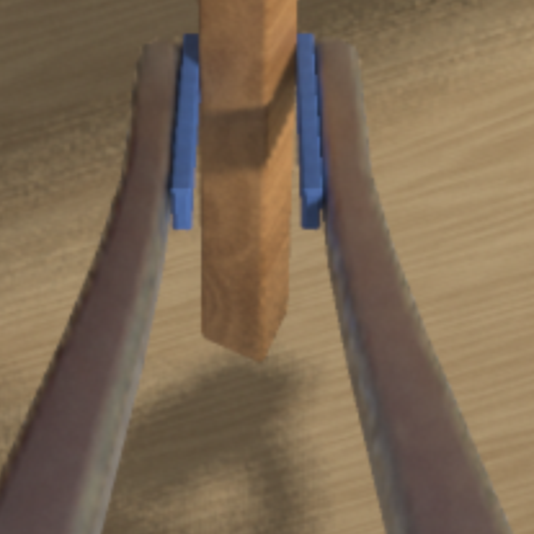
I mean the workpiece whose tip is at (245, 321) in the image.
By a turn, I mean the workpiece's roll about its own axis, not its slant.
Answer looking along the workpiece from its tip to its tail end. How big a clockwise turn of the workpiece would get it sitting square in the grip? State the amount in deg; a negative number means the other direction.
25

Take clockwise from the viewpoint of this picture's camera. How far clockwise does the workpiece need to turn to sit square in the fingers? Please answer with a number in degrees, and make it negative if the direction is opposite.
-25

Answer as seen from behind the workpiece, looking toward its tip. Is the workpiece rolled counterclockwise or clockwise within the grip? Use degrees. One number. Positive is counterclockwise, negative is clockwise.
-25

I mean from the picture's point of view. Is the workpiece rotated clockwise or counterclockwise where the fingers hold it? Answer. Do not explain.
clockwise
